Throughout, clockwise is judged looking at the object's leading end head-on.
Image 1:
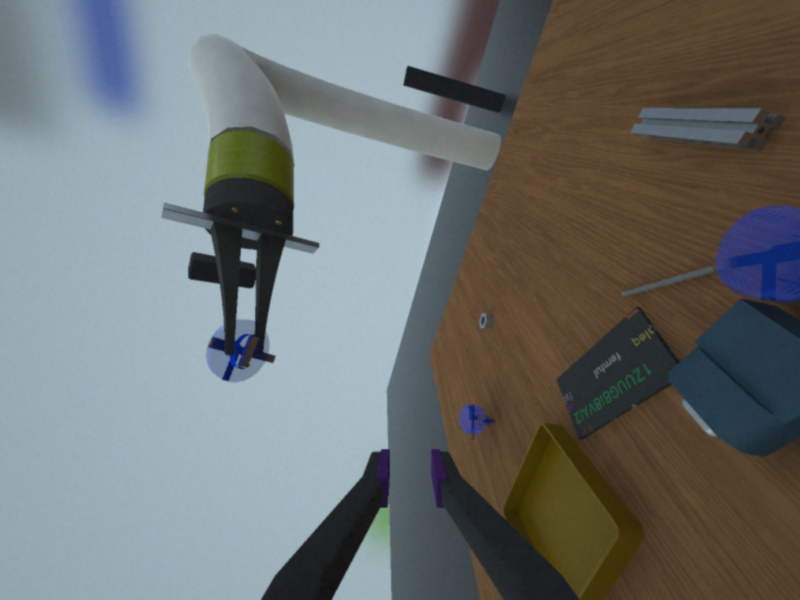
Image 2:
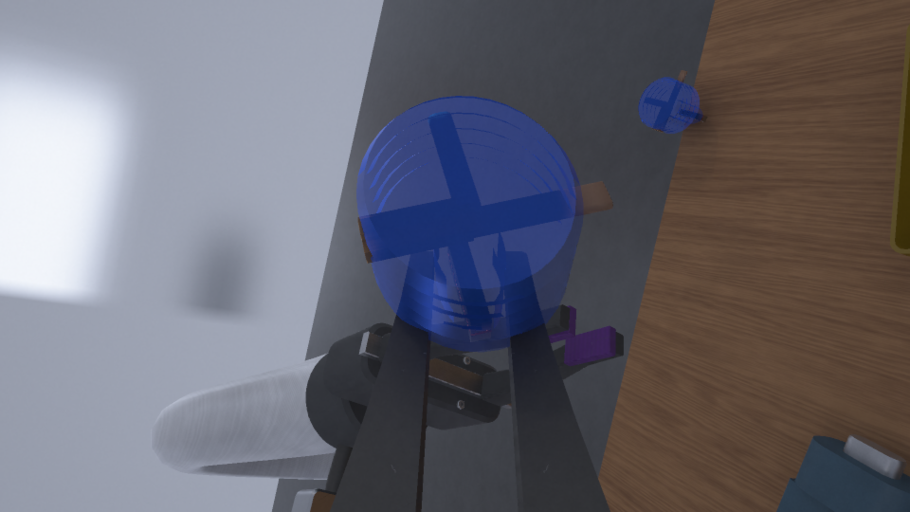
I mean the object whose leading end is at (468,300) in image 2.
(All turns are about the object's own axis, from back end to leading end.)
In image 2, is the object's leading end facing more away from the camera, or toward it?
away
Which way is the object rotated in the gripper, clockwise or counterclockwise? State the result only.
clockwise
